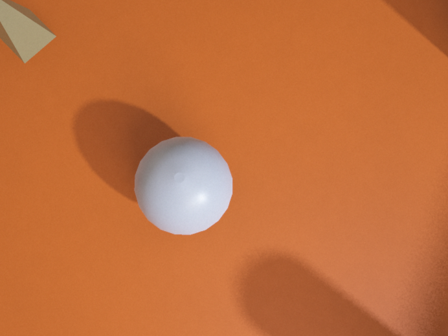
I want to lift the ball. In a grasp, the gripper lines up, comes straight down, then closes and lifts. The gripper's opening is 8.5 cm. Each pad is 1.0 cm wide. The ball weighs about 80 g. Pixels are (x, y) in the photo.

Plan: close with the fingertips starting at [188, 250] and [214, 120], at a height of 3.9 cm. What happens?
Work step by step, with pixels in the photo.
Way in: clear.
The fingers overlap it by 2.4 cm from their tips.
Width at the pads: 5.9 cm
Once gripped, the pads press on it about 15° from head-on.
Weight: about 80 g
Center of mass: [184, 185], 1.2 cm horizontally from the middle of where it's gripped
The pads can hold that.
Answer: It's held firmly, and lifts cleanly.
